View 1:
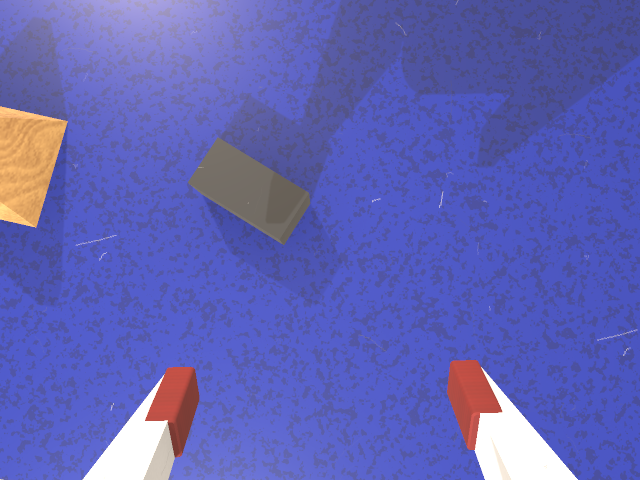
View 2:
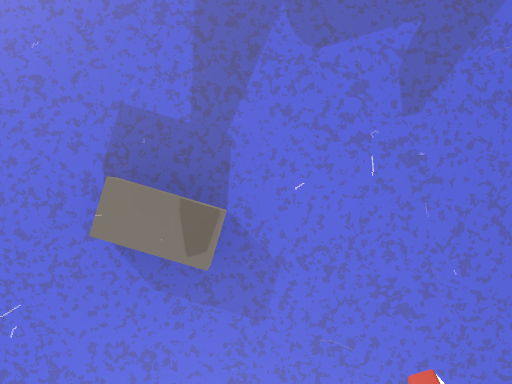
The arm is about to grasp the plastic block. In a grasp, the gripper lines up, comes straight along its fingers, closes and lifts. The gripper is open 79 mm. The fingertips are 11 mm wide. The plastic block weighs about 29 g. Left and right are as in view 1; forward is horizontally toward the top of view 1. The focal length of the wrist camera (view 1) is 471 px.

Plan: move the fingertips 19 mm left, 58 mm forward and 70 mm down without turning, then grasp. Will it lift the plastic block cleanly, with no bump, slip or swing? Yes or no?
No

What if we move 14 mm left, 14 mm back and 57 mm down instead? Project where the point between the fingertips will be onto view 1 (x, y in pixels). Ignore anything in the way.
[289, 389]

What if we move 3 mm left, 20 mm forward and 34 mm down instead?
[315, 311]
